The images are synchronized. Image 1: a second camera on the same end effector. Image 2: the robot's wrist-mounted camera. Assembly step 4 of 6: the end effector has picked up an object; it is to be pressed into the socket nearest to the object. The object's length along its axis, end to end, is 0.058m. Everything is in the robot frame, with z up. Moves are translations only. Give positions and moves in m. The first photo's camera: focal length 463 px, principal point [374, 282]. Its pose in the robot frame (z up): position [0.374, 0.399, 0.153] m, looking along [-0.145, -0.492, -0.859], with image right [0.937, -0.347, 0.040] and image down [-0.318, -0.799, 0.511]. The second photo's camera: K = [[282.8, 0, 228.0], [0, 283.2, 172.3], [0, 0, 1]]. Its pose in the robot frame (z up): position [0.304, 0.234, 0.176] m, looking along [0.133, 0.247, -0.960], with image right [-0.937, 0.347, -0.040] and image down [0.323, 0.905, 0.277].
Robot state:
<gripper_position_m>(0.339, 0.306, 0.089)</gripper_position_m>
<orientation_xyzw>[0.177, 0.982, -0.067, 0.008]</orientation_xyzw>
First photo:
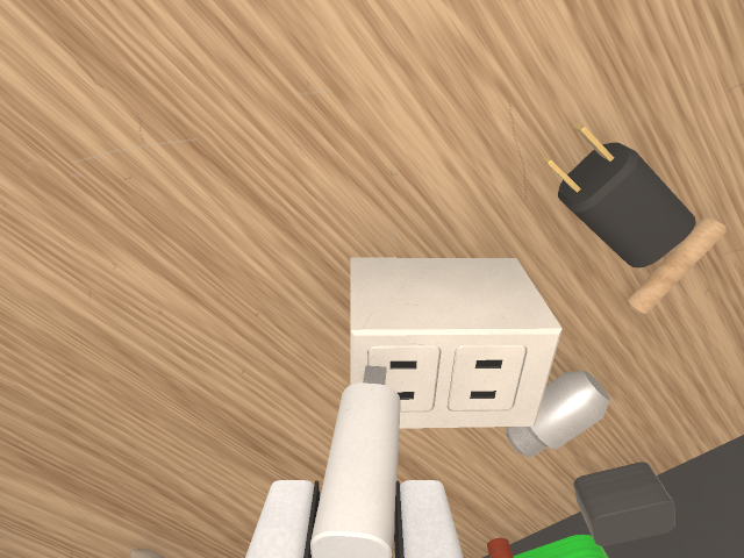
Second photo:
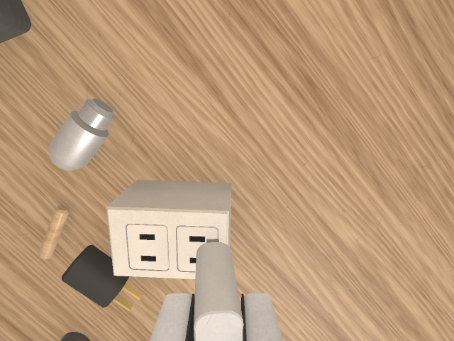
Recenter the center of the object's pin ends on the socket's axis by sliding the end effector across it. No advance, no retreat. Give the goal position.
(0.347, 0.303, 0.089)
